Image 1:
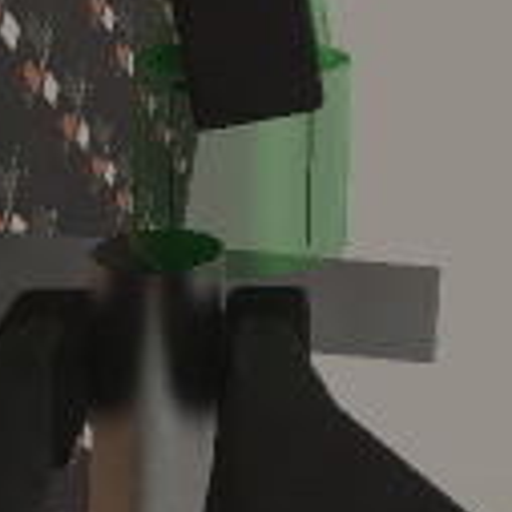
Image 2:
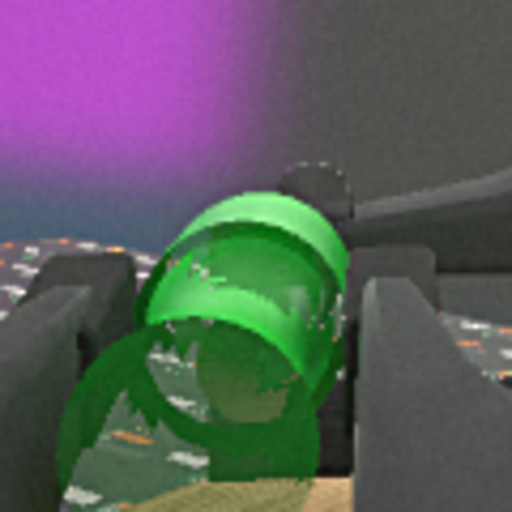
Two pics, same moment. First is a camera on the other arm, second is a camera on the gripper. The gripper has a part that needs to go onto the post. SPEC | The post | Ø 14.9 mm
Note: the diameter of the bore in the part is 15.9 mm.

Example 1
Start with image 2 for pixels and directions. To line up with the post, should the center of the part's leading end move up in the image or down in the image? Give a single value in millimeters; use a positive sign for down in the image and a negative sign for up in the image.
9.4
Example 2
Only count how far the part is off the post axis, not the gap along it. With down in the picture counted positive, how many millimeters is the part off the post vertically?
-9.4 mm
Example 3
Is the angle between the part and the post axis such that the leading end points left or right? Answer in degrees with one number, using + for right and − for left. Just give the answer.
0
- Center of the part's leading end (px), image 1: (240, 242)
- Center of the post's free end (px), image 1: (157, 249)
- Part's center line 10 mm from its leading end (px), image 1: (241, 156)
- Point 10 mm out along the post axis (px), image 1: (158, 163)
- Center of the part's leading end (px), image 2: (258, 289)
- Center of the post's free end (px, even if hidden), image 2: (254, 362)
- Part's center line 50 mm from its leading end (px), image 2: (203, 415)
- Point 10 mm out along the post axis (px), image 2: (246, 386)
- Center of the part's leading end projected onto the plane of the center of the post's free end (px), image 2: (259, 287)
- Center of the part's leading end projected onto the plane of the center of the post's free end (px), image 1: (240, 250)
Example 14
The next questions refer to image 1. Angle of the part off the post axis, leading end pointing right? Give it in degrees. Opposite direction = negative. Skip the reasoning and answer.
0
